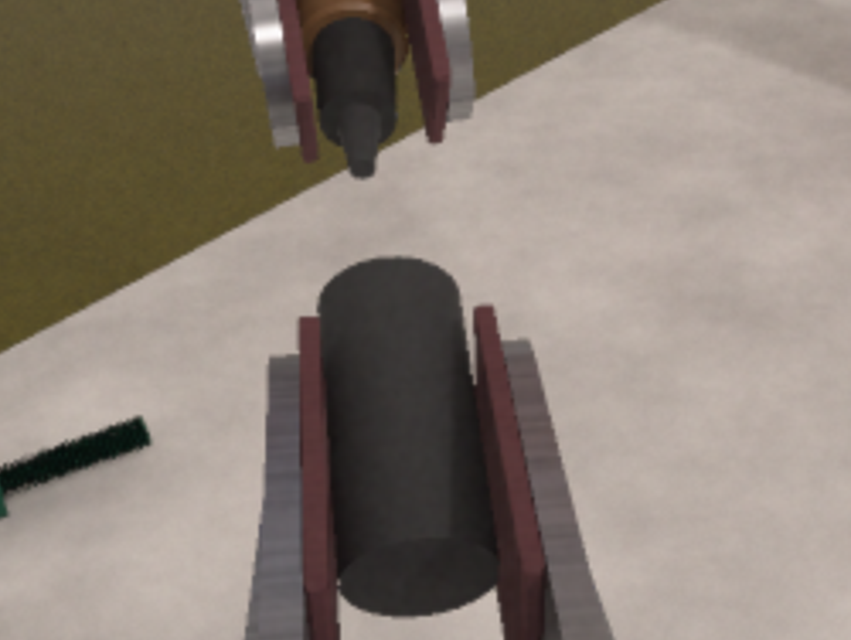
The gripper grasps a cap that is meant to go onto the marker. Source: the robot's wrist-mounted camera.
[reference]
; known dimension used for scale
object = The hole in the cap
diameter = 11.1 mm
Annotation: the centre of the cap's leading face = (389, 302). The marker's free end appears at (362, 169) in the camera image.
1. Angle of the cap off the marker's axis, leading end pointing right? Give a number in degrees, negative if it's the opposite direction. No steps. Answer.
-1

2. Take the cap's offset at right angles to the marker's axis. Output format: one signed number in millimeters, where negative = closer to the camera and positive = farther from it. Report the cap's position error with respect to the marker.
4

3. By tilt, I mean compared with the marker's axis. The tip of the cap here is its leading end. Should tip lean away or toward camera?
away

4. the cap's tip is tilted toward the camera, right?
yes

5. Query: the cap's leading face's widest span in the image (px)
143 px

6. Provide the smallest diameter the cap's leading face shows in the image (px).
91 px

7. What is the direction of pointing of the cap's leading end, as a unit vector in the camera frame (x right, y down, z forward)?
[-0.13, -0.82, 0.56]

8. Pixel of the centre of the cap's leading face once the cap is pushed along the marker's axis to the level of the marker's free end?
(379, 196)

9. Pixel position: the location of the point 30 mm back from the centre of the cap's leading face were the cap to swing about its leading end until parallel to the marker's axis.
(411, 547)
